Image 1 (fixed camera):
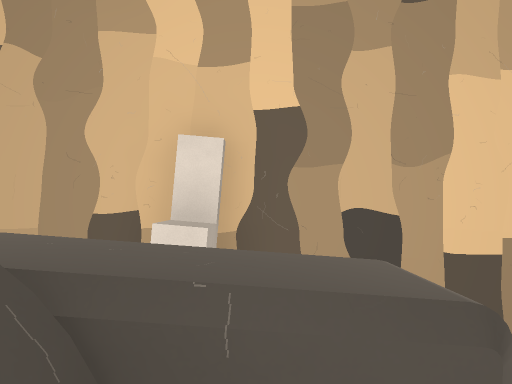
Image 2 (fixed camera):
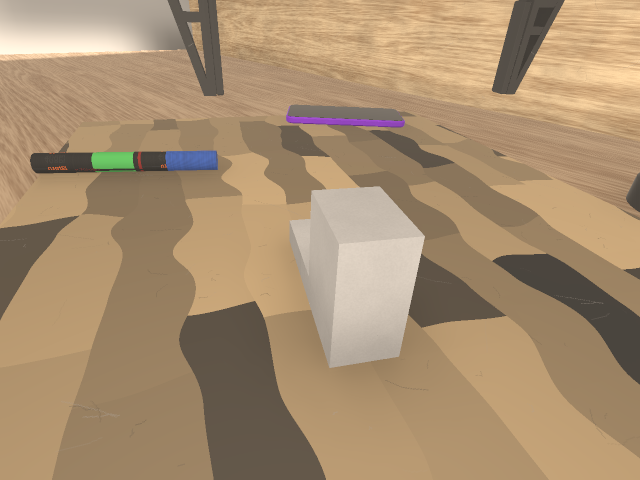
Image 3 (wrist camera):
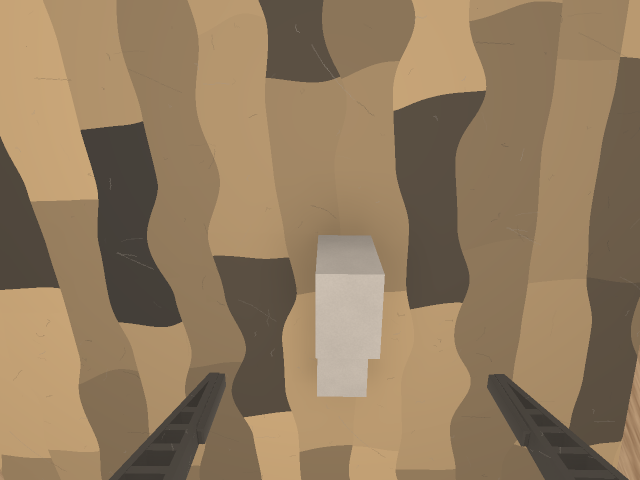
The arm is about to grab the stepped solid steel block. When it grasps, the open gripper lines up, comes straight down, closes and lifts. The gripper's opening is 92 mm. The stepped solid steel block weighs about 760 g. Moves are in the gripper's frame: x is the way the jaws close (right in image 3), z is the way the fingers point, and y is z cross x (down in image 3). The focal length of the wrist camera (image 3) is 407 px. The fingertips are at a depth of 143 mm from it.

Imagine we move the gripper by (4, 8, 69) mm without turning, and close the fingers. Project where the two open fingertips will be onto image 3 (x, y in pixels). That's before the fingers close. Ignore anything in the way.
(265, 308) and (442, 308)

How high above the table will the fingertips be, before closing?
30 mm

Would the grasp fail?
No.
